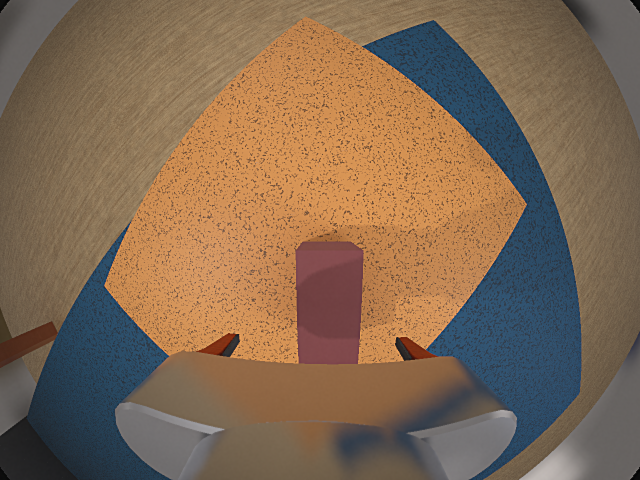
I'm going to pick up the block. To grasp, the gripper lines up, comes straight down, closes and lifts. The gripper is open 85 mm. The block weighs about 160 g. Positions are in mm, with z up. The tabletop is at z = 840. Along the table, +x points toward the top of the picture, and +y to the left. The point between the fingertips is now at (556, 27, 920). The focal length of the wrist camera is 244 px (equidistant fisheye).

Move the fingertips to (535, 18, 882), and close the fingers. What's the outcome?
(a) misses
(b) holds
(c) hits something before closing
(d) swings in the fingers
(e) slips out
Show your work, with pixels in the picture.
Open fingertips: (271, 340) and (390, 341)
Their height above the table: 42 mm
Way in: clear.
The fingers overlap it by 16 mm from their tips.
Width at the pads: 38 mm
Once gripped, the pads press on it head-on.
Weight: about 160 g
Center of mass: (327, 299), 28 mm horizontally from the middle of where it's gripped
The pads can hold that.
Answer: b
